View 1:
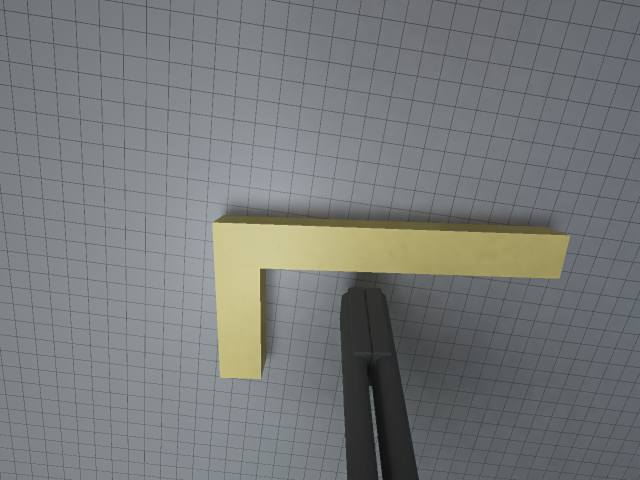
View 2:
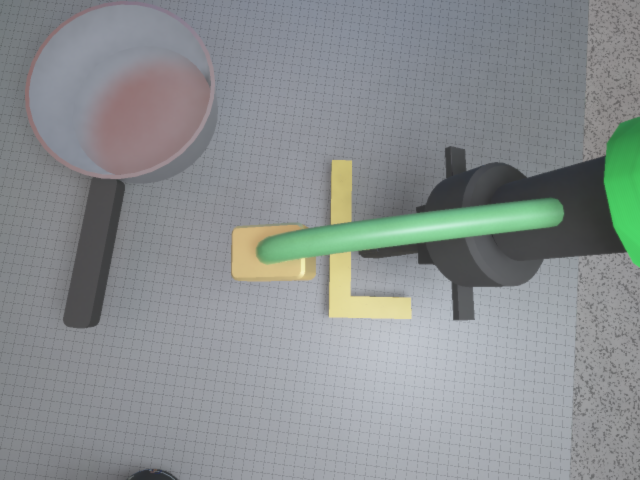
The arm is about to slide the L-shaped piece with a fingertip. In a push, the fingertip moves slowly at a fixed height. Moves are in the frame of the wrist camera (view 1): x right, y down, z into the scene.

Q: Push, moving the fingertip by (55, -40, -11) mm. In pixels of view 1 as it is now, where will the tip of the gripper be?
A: (500, 212)

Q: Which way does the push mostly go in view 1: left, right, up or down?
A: right

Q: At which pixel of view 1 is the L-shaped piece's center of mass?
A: (345, 266)

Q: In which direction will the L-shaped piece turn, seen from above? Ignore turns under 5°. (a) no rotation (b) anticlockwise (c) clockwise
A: b
